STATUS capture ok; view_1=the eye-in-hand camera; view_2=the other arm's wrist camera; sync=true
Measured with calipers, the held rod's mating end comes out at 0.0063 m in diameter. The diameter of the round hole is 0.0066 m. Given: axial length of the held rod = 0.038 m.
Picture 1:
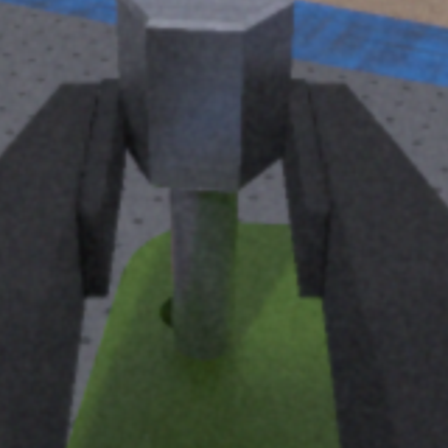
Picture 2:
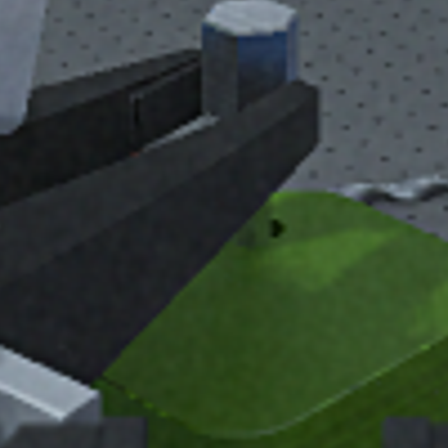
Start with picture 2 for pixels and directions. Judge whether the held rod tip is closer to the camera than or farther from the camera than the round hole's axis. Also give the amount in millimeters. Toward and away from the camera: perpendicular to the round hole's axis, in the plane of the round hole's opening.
5.2 mm closer

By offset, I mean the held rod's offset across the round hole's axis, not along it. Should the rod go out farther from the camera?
Yes

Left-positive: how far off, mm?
2.3 mm
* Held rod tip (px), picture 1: [204, 338]
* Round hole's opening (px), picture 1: [190, 311]
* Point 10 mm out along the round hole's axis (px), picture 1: [189, 238]
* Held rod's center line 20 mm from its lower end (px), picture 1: [204, 175]
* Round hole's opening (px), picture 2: [265, 228]
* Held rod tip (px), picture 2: [250, 238]
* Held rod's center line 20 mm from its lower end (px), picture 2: [250, 122]
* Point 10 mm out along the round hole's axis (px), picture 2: [265, 172]
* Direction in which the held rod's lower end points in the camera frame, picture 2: [0.00, 0.89, 0.46]
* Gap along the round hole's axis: 1.1 mm
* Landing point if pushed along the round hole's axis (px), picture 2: [250, 244]
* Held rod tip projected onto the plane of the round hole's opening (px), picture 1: [204, 346]

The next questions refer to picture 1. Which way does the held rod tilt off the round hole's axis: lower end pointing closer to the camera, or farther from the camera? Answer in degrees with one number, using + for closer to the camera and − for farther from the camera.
0
